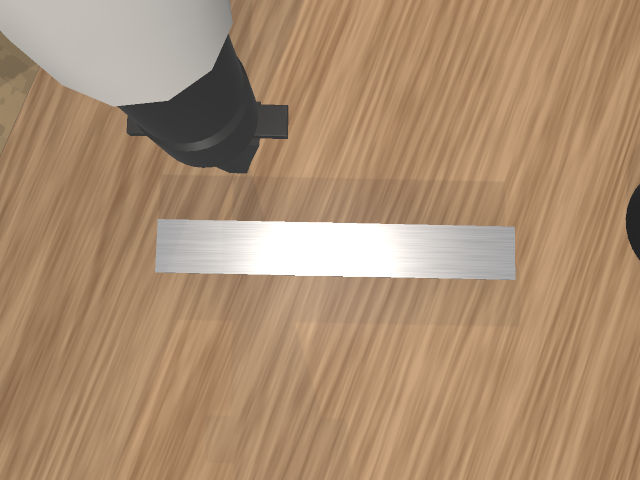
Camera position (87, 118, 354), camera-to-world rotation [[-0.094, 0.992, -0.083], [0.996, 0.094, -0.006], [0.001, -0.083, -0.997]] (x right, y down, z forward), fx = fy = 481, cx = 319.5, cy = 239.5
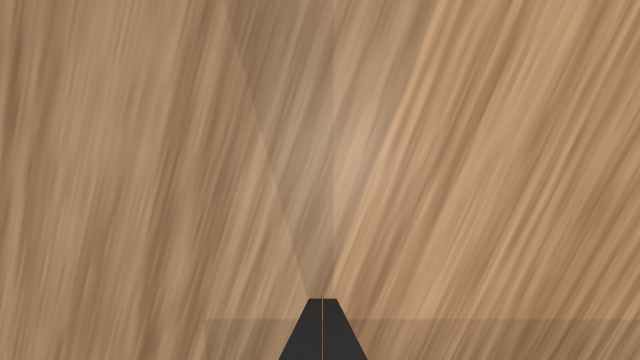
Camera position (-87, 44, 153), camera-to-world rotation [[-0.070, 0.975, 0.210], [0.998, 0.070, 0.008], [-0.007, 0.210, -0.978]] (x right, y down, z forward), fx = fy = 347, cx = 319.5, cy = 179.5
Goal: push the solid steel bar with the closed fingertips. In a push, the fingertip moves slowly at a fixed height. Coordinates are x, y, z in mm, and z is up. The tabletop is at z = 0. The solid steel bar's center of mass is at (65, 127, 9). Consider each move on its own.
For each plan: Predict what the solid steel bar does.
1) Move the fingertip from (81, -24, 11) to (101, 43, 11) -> It slides, and turns counterclockwise by about 10° (seen from above).
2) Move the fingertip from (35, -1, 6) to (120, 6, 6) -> It slides, and turns counterclockwise by about 25° (seen from above).
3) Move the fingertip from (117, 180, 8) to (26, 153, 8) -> It slides, and turns counterclockwise by about 25° (seen from above).
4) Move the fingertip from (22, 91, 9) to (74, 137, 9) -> It slides along with almost no turn.
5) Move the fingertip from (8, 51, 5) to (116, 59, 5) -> It slides, and turns counterclockwise by about 30° (seen from above).
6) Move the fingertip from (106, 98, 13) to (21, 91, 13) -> It slides, and turns clockwise by about 30° (seen from above).
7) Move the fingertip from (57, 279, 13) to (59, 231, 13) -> It slides along with almost no turn.
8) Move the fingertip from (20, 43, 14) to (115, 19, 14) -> It slides, and turns counterclockwise by about 25° (seen from above).
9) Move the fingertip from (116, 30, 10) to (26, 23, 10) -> It slides, and turns clockwise by about 25° (seen from above).
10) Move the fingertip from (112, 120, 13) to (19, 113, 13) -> It slides, and turns clockwise by about 30° (seen from above).
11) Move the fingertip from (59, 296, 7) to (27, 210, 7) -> It slides, and turns counterclockwise by about 10° (seen from above).
